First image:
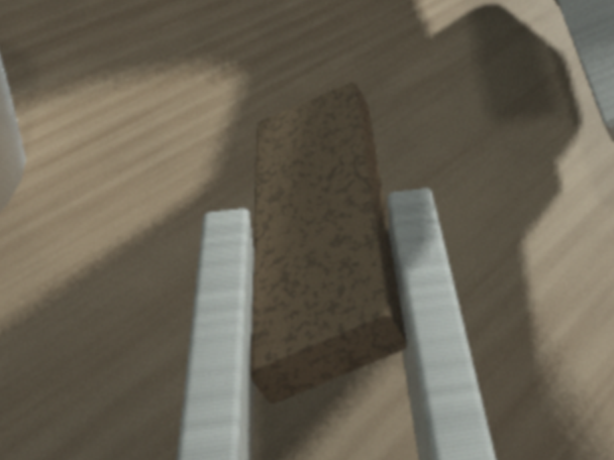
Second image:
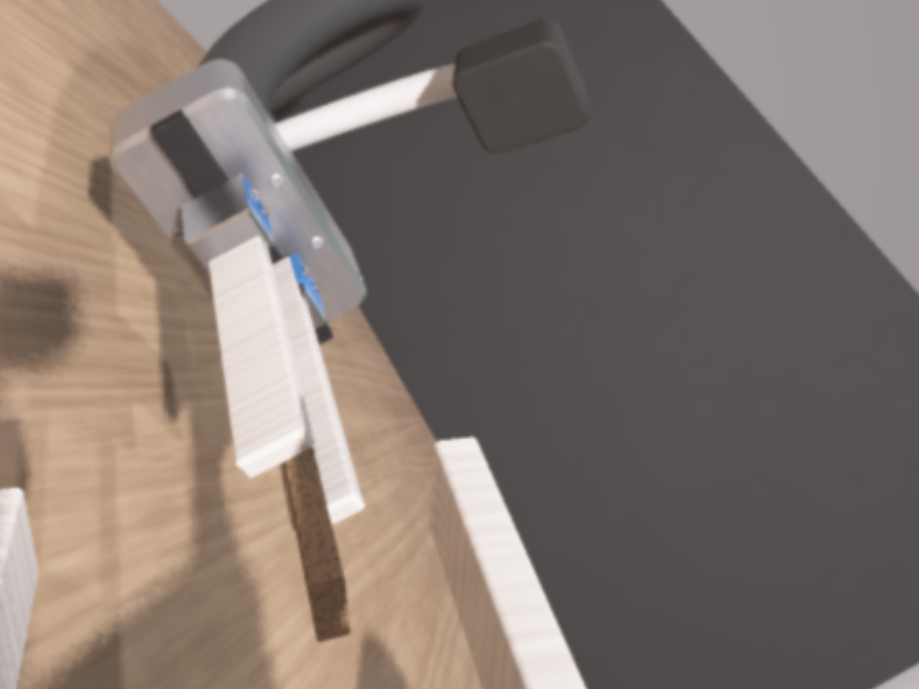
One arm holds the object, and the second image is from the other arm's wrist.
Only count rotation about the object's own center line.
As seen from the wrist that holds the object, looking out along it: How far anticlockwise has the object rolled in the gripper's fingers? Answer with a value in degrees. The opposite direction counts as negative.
21.7

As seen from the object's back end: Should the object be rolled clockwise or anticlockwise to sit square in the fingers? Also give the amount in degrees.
clockwise, 21.7°

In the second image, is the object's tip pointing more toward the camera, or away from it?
toward

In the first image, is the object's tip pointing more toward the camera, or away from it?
away

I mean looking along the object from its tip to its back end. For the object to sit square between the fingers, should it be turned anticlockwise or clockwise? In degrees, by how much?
anticlockwise, 21.7°
